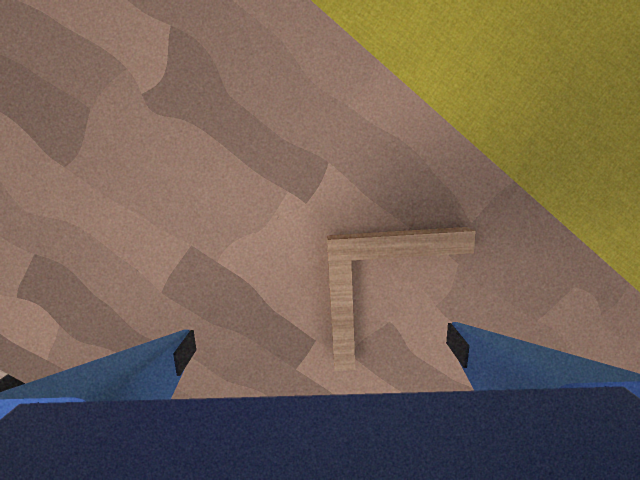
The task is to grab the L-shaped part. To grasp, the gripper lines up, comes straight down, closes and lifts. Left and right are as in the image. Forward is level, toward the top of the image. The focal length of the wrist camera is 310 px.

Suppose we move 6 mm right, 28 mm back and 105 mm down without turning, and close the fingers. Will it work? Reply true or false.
true

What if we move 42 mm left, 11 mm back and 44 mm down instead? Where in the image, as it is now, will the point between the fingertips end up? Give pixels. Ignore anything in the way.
[235, 309]
